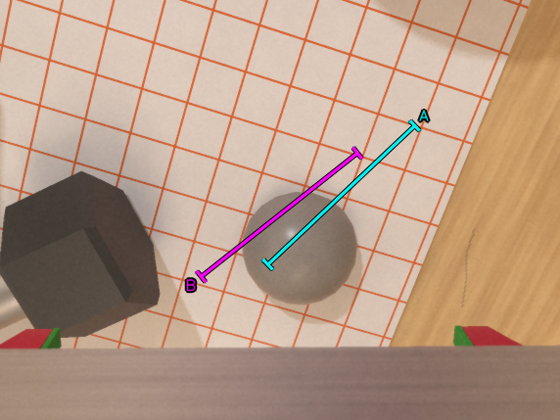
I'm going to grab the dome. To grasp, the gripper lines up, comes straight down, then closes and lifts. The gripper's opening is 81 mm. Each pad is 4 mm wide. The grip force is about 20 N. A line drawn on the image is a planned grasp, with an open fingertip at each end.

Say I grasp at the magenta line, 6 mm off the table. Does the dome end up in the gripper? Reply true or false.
false
